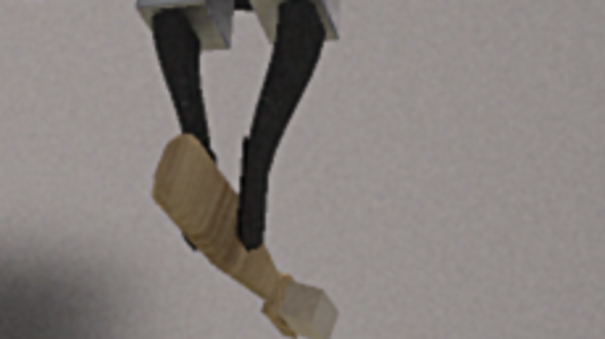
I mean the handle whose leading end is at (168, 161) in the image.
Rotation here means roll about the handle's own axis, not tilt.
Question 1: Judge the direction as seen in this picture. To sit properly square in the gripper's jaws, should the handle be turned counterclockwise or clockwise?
Counterclockwise
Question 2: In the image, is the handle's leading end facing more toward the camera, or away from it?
Toward
